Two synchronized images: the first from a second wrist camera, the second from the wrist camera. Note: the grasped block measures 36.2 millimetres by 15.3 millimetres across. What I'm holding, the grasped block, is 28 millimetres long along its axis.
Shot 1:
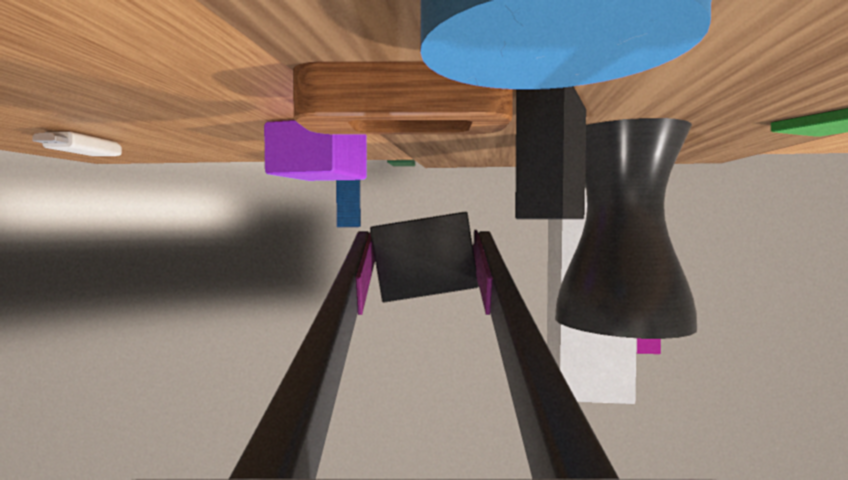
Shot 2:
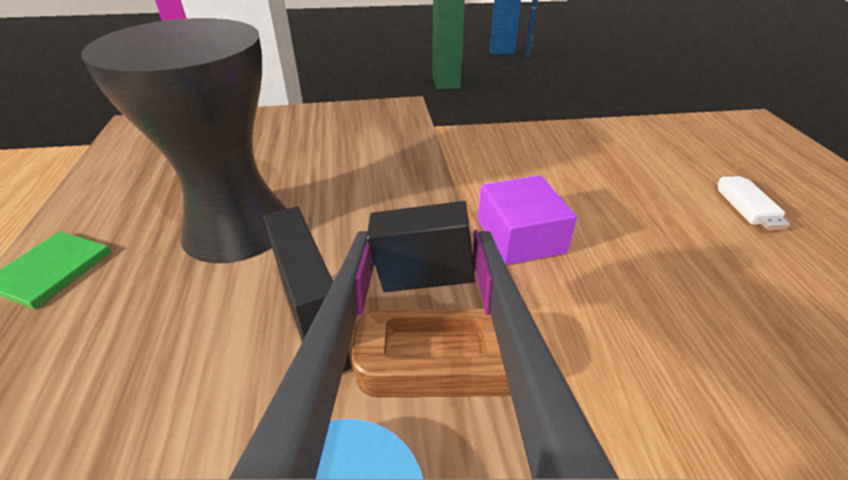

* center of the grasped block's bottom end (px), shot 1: (418, 218)
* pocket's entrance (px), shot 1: (411, 126)
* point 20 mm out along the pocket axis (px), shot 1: (411, 181)
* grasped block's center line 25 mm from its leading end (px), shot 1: (428, 283)
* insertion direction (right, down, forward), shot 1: [0.00, -1.00, -0.04]
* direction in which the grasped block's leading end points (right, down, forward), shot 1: [-0.16, -0.99, -0.06]
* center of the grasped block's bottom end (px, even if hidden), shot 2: (429, 274)
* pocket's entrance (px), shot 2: (434, 336)
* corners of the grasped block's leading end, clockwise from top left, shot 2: (386, 267), (471, 257), (474, 282), (384, 292)
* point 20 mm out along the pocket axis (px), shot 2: (435, 306)
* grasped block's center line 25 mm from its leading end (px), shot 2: (418, 225)
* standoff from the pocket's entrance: 33.6 mm
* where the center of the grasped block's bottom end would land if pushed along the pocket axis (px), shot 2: (428, 328)
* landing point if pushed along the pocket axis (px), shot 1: (418, 128)
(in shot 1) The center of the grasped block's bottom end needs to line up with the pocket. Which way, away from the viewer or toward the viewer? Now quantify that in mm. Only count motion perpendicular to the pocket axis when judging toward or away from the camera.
toward, 4.5 mm
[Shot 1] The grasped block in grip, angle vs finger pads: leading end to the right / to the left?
left
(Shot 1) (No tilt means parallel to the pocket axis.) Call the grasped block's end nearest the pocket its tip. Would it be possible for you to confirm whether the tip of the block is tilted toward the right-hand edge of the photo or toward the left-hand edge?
It is tilted toward the left-hand edge.
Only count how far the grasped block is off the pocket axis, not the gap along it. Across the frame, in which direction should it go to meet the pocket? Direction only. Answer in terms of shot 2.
right
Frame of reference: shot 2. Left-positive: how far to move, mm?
-2.9 mm
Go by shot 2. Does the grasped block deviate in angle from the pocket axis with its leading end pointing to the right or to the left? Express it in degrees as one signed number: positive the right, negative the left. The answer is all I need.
+9
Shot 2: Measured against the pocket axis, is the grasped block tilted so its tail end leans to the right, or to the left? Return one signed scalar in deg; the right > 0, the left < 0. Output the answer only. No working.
-9
